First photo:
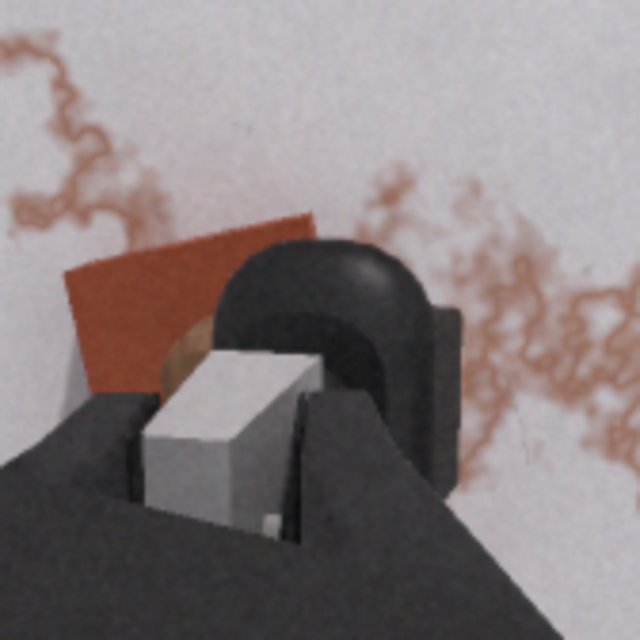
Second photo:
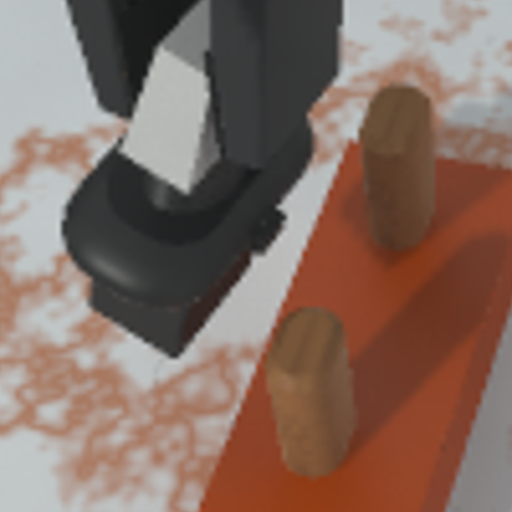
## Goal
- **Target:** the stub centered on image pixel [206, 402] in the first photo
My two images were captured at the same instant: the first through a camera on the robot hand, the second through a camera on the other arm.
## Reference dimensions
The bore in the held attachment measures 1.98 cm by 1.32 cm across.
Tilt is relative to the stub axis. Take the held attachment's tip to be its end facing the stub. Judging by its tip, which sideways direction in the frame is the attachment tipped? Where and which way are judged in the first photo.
Right

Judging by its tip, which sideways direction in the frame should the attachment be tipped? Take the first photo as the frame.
Left

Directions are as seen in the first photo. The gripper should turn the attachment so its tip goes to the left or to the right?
So the tip goes to the left.

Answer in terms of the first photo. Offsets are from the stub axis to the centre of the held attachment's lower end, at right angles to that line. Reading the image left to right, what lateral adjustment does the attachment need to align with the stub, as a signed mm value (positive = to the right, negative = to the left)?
-26 mm

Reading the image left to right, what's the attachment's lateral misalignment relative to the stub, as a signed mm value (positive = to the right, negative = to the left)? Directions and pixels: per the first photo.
+26 mm

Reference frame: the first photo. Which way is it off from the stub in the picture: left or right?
Right

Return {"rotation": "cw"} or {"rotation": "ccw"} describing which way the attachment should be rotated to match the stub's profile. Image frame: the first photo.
{"rotation": "ccw"}

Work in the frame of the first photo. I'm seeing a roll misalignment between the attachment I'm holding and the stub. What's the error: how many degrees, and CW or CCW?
13° CW

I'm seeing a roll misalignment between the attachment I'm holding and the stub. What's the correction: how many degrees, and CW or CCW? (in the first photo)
13° CCW

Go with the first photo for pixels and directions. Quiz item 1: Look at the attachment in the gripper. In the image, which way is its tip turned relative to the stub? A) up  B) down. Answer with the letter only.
A

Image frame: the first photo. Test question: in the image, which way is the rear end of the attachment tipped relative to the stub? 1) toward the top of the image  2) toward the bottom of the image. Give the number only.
2

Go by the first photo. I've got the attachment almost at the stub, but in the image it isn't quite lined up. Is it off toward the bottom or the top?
top

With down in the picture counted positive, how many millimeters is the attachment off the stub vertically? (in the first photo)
-1 mm
